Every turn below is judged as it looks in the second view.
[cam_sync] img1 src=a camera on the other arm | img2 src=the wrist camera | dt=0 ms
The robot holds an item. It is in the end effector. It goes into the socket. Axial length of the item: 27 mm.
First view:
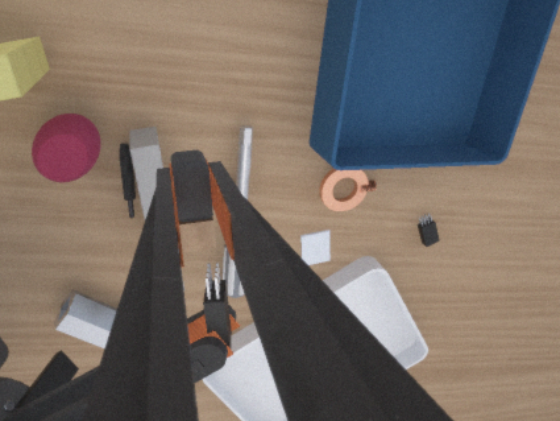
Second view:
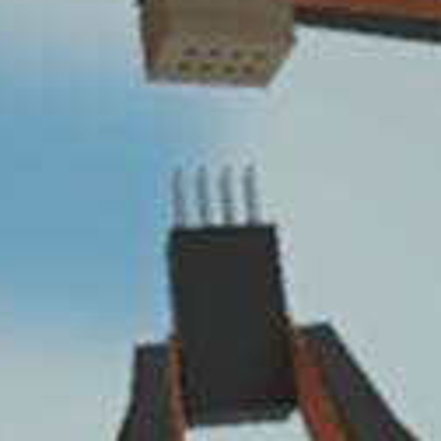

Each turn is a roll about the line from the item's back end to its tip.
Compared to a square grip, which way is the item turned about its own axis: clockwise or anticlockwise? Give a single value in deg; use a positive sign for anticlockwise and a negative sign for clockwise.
-8
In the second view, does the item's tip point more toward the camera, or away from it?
away
